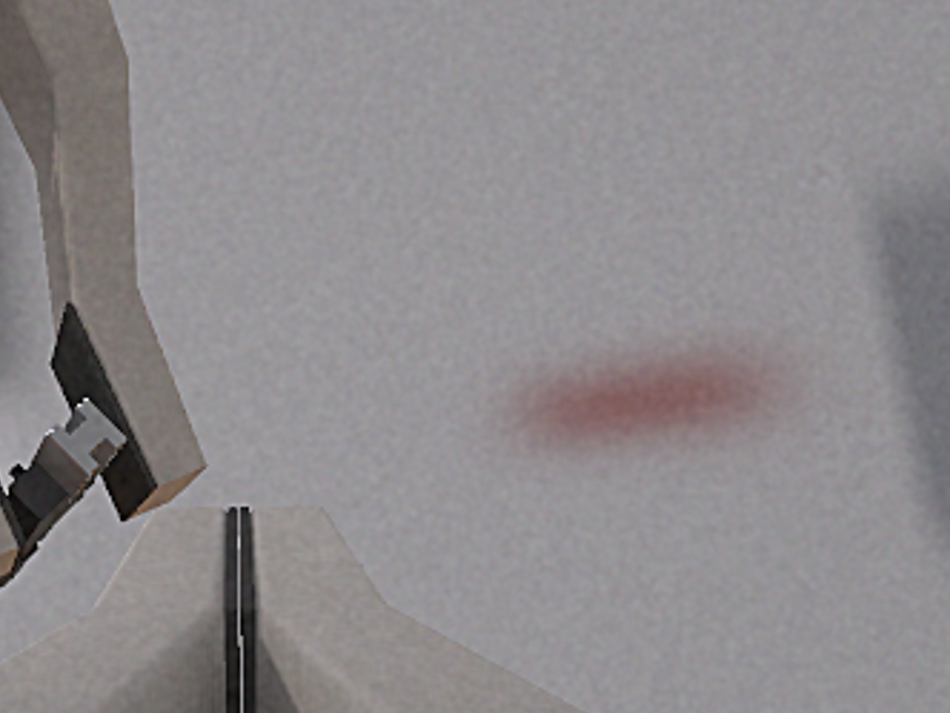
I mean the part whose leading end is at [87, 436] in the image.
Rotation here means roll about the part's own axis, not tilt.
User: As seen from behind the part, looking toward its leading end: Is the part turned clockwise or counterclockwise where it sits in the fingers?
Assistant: clockwise

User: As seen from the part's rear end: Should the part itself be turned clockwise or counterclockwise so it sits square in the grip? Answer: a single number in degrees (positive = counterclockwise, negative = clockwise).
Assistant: 21

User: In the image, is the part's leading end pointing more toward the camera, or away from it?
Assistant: toward

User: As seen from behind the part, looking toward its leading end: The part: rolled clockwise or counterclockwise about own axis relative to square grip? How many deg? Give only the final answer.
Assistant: clockwise, 21°

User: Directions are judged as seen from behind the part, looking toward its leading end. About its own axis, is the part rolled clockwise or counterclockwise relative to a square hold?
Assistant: clockwise
